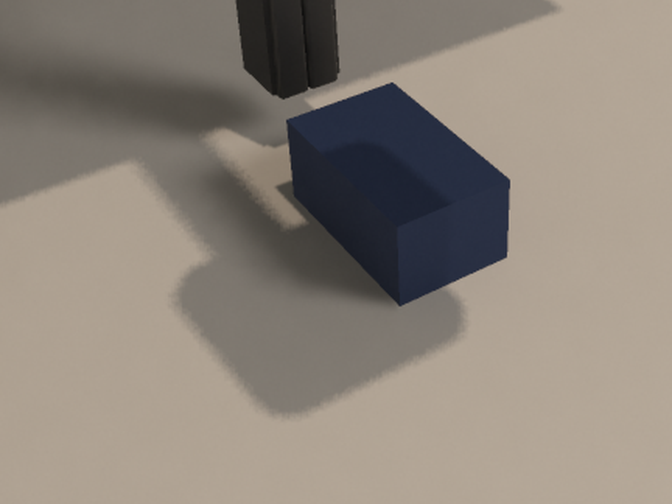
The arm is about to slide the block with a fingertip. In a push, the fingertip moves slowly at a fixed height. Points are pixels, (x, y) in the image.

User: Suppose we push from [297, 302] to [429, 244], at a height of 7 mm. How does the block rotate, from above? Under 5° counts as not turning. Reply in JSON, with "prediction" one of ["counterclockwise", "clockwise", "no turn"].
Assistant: {"prediction": "counterclockwise"}
